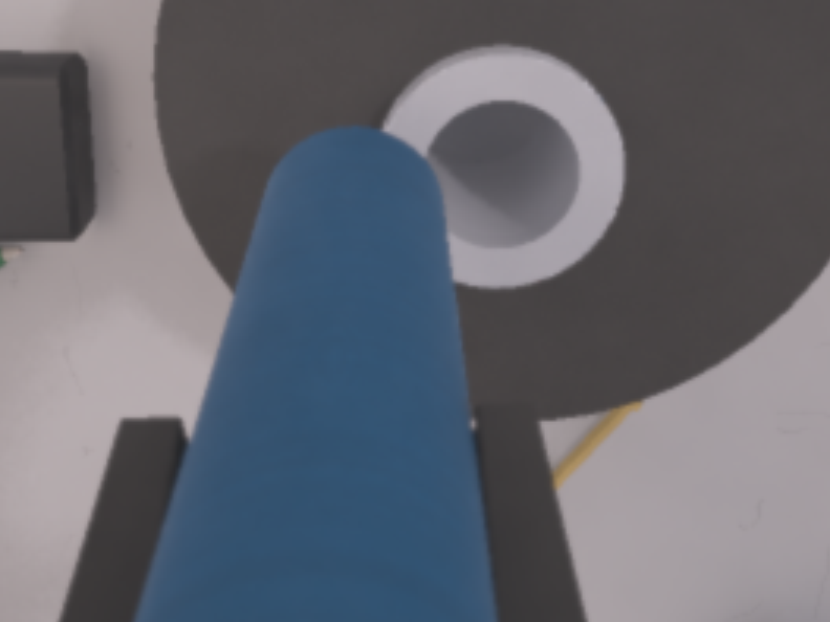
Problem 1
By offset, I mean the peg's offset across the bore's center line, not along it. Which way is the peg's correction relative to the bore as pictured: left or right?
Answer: Right

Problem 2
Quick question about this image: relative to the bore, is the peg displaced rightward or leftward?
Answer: It's displaced leftward.

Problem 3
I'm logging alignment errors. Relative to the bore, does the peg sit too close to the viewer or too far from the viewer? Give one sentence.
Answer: It sits too close to the viewer.

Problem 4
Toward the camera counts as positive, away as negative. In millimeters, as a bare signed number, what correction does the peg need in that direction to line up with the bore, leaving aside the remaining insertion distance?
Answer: -5.3

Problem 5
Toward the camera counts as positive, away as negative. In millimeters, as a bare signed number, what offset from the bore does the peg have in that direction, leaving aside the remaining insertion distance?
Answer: 5.3
